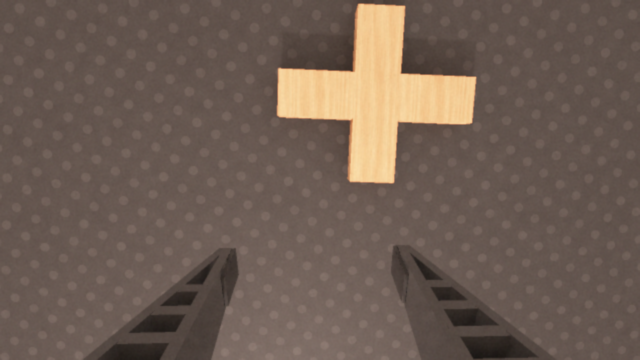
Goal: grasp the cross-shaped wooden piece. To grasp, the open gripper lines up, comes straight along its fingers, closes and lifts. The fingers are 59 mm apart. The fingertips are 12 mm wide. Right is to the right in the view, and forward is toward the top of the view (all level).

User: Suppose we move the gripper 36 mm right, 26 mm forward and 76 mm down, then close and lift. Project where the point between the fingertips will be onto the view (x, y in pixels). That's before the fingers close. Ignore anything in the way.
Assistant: (374, 173)

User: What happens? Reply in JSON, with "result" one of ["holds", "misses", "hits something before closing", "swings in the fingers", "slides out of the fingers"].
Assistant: {"result": "misses"}
